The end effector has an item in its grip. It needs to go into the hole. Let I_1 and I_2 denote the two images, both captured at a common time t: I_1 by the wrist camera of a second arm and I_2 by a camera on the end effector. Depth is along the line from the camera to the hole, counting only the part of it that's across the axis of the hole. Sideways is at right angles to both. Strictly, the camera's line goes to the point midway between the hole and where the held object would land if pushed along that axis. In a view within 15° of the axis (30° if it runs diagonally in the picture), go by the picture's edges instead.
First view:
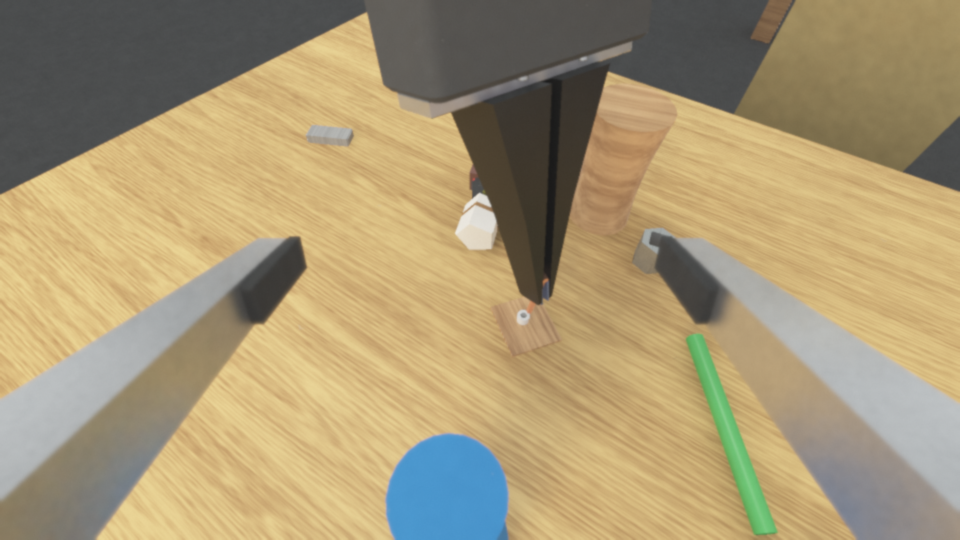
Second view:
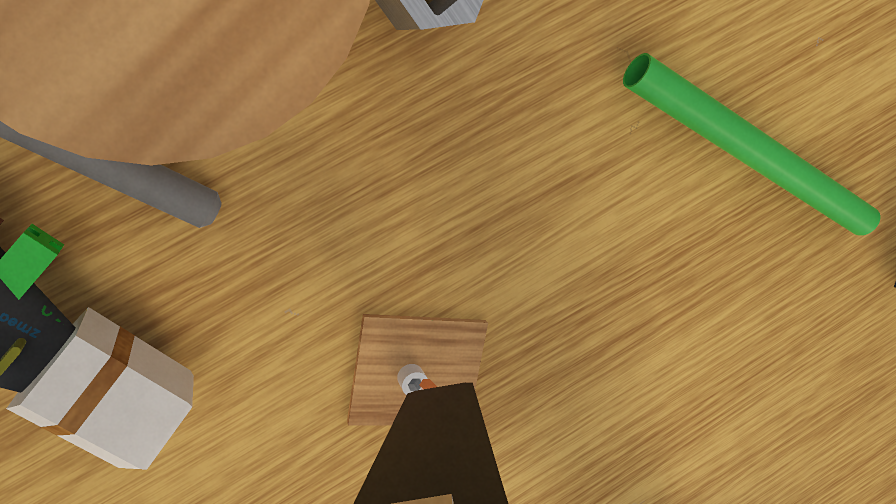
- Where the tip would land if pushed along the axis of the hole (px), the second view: (420, 376)
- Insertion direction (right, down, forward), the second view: [-0.31, -0.29, 0.91]
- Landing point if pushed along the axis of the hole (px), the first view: (528, 315)
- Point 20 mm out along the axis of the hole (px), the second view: (436, 421)
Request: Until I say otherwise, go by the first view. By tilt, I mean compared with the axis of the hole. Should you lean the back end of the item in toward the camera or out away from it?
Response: toward
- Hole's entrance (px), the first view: (523, 315)
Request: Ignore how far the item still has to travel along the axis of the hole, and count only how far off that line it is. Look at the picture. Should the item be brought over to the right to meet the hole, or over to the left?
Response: left
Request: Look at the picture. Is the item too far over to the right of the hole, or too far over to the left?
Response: right
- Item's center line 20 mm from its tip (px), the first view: (537, 292)
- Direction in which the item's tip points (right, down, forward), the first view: [-0.17, 0.62, 0.77]
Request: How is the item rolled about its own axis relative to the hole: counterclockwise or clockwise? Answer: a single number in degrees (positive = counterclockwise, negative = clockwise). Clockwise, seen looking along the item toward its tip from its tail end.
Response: 3
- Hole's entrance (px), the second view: (415, 384)
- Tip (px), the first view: (529, 311)
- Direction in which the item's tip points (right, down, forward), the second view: [-0.34, -0.15, 0.93]
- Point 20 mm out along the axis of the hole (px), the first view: (527, 297)
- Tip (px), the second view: (425, 384)
